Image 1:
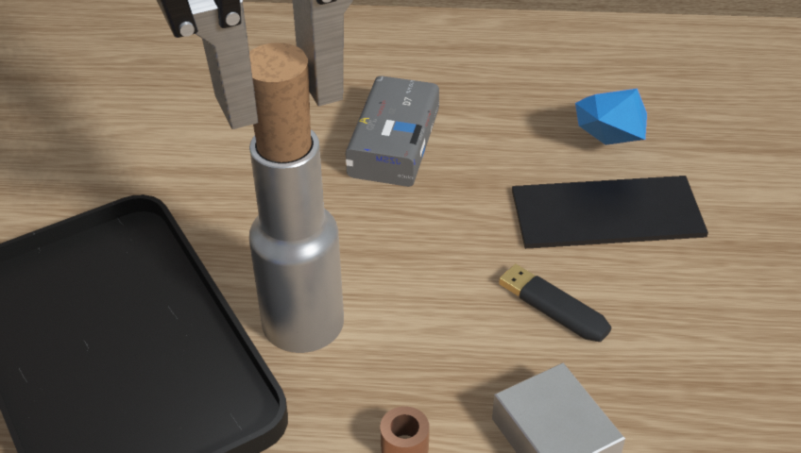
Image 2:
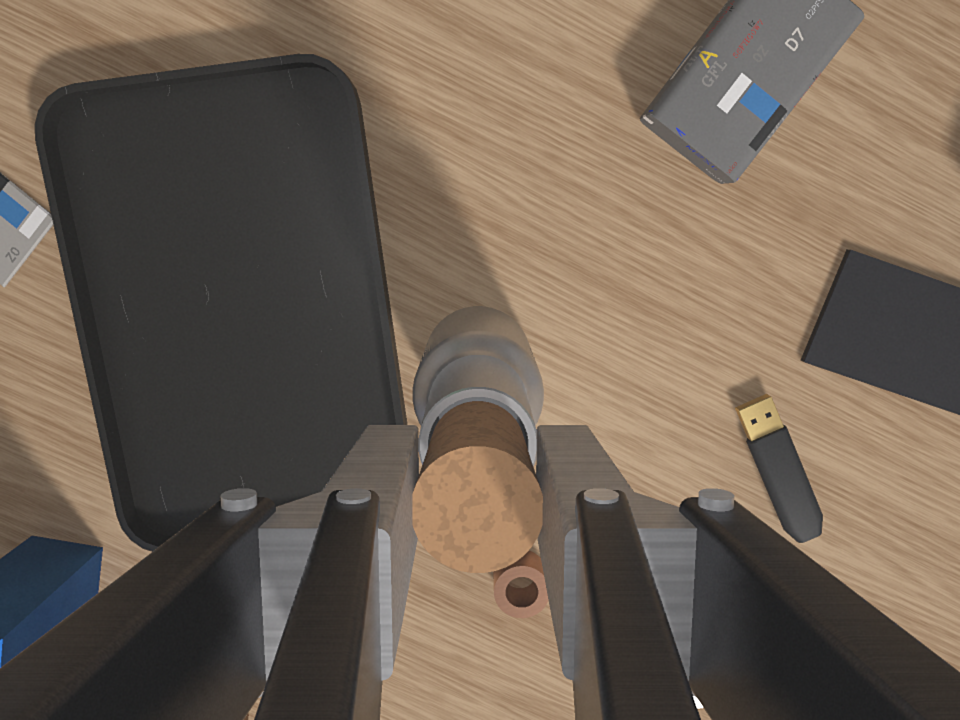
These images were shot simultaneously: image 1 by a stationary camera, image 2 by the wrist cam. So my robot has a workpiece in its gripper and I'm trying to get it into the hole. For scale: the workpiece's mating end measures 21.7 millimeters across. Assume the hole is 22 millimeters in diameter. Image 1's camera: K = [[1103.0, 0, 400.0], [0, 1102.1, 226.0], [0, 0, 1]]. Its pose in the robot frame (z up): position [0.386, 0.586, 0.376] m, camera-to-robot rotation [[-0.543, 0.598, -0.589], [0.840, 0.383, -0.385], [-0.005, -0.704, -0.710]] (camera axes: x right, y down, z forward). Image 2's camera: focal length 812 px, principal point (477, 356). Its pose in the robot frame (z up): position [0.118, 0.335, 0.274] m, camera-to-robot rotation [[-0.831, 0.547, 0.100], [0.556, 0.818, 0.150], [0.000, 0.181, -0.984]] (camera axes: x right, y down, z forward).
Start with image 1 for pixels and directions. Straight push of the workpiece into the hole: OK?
Yes. It's lined up and straight, so slide it straight in.
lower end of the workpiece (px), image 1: (284, 144)
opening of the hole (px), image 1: (284, 144)
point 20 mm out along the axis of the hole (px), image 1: (279, 102)
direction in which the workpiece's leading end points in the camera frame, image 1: [0.01, 0.70, 0.71]
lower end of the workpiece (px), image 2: (477, 446)
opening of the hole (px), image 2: (478, 445)
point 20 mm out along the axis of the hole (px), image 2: (478, 475)
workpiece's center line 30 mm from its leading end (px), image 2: (477, 494)
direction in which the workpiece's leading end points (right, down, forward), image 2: [0.00, -0.18, 0.98]
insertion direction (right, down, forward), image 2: [0.00, -0.18, 0.98]
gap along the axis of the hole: 0.2 mm
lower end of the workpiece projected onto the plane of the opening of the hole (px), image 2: (477, 446)
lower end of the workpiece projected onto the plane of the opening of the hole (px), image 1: (284, 144)
